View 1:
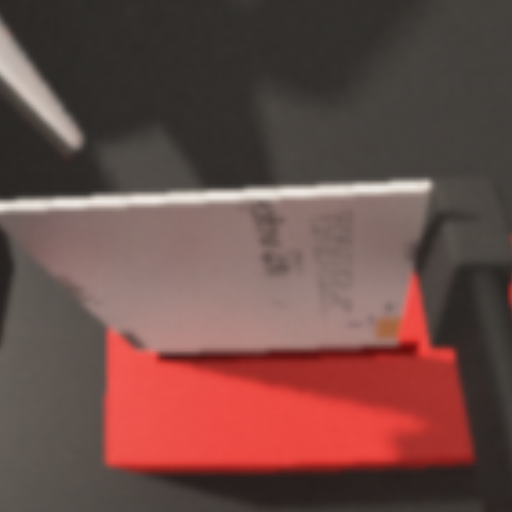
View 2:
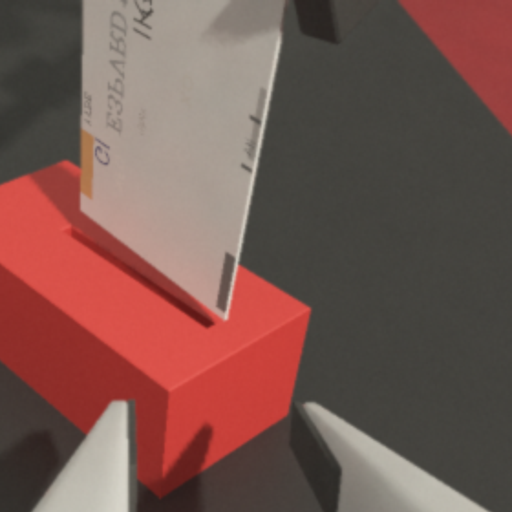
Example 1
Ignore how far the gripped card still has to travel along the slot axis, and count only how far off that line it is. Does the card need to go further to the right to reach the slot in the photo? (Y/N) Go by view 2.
N

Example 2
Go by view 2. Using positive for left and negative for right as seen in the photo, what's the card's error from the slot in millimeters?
-3.7 mm

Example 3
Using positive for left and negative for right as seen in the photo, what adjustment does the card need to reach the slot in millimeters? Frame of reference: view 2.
+3.7 mm

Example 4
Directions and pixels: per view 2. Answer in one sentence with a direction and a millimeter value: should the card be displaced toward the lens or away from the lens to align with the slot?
It should be displaced 3.9 mm away from the lens.

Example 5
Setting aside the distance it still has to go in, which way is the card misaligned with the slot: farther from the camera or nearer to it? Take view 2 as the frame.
Nearer

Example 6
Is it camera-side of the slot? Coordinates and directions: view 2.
Yes.

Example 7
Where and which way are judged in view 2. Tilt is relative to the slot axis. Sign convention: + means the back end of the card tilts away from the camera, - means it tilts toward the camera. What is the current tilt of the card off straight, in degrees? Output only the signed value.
-5

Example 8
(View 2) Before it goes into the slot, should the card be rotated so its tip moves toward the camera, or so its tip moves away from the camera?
It should be rotated so its tip moves toward the camera.

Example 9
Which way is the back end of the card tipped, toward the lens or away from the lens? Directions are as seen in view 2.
Toward the lens

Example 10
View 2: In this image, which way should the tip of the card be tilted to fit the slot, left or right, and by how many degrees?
Right, 2 degrees

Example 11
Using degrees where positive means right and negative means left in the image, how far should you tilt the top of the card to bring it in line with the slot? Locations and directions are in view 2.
-2°

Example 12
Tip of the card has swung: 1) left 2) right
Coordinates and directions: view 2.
1
